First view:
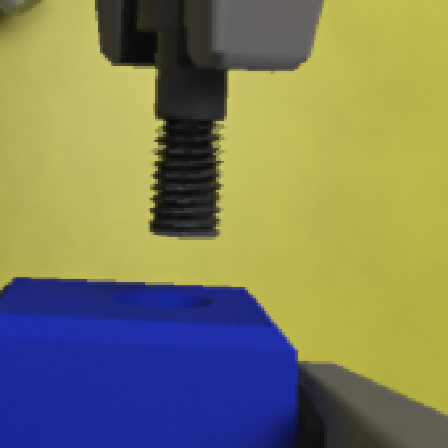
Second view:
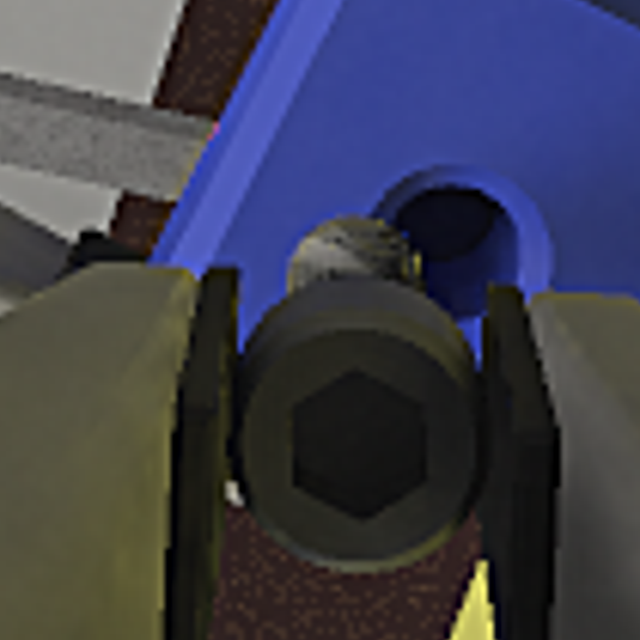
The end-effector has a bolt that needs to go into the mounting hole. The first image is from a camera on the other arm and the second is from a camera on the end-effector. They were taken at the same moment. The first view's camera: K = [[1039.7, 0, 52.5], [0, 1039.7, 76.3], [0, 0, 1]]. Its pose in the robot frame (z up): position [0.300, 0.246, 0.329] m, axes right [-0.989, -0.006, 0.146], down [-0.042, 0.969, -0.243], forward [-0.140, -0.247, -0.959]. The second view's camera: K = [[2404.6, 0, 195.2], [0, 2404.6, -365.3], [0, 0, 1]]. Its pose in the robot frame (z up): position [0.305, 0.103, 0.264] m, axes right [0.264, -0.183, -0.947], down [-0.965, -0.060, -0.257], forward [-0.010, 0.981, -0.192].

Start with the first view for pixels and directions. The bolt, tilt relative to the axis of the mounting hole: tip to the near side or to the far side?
far side

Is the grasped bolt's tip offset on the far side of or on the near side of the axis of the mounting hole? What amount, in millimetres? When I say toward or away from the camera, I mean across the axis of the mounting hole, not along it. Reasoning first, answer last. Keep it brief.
The first view: tip at (183, 233), mounting hole at (160, 298)
The second view: tip at (355, 280), mounting hole at (455, 260)
Let g be the gap along the axis, d the offset away from the first view's camera, and s the offset to the right in the first view
s ≈ 2.4 mm
In the first view it looks 7.1 mm out along the axis: 0.99 g + 0.17 d = 7.1
In the second view it looks -0.7 mm out along the axis: 0.27 g + 0.72 d + 0.64 s = -0.7
Solving: g = 8.2 mm, d = -6.2 mm
=> 6.2 mm to the near side
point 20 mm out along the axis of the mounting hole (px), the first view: (165, 123)
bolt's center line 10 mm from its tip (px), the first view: (188, 141)
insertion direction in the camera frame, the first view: [-0.04, 1.00, -0.04]
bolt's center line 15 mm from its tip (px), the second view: (356, 359)
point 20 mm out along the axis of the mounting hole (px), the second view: (488, 360)
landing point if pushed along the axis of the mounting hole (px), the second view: (349, 243)
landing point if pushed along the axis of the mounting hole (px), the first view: (181, 309)
